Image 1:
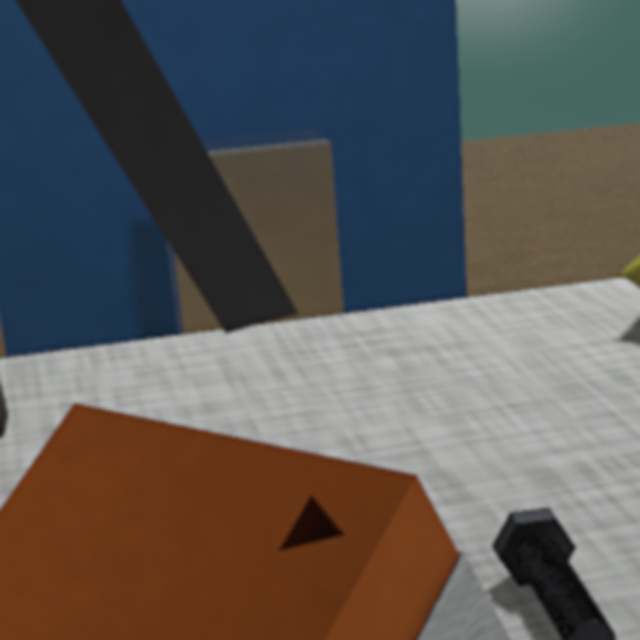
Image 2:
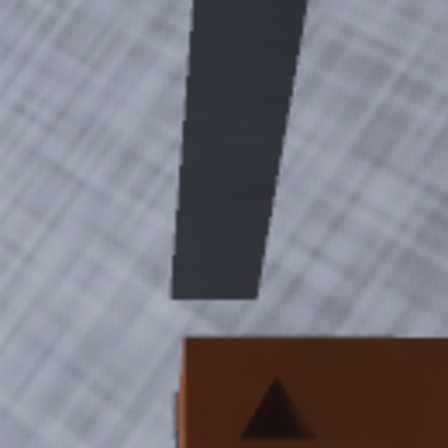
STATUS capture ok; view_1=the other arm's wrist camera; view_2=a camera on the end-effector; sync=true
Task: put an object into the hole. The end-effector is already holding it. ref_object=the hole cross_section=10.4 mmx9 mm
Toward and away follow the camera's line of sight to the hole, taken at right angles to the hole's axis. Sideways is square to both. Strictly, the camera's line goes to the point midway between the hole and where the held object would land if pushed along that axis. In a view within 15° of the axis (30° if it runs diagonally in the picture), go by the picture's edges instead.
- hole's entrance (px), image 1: (311,526)
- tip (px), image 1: (262,308)
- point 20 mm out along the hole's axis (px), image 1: (255,441)
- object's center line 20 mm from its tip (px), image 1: (194,192)
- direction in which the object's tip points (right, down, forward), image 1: [0.31, 0.57, 0.76]
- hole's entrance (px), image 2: (277,418)
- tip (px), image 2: (213,276)
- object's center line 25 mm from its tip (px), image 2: (226,168)
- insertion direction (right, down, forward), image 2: [-0.05, 0.56, 0.83]
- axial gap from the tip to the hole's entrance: 35.4 mm
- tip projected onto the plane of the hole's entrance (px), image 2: (198,397)
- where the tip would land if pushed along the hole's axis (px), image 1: (360,473)
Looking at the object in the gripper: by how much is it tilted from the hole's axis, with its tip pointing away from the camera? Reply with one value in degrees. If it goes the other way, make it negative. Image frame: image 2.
0
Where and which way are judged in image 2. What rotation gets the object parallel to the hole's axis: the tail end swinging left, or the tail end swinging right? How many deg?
0°
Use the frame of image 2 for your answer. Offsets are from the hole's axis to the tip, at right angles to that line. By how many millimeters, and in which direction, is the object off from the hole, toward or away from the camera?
0.9 mm away from the camera
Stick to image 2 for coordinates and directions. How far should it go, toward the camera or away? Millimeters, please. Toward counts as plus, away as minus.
+0.9 mm
